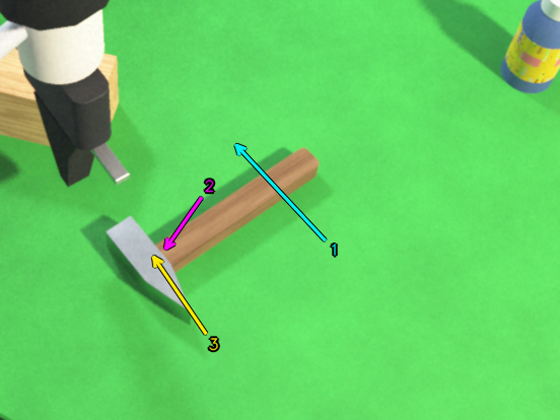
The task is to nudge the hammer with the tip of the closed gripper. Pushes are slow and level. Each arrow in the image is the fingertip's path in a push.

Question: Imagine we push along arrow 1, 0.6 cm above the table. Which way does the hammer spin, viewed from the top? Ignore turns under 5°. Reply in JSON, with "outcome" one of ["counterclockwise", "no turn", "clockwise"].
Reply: {"outcome": "counterclockwise"}
